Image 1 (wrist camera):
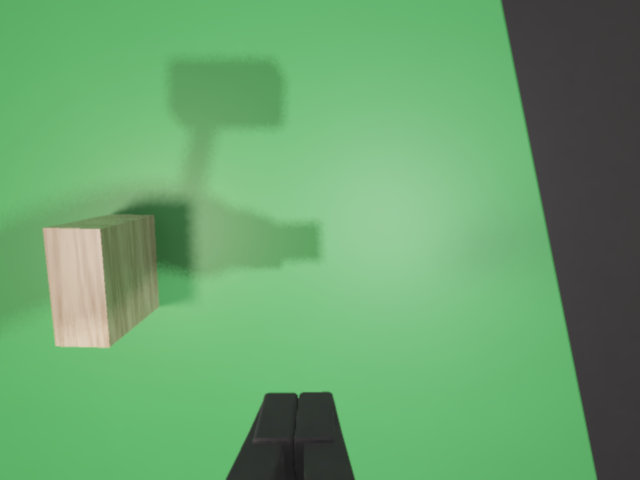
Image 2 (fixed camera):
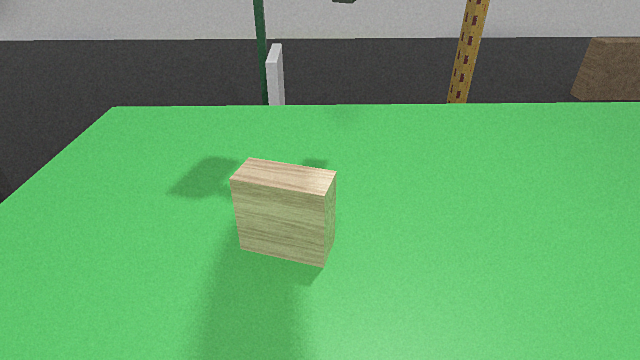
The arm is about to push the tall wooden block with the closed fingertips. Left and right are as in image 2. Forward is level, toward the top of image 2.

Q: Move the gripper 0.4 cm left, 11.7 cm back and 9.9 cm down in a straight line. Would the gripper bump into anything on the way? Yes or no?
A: Yes
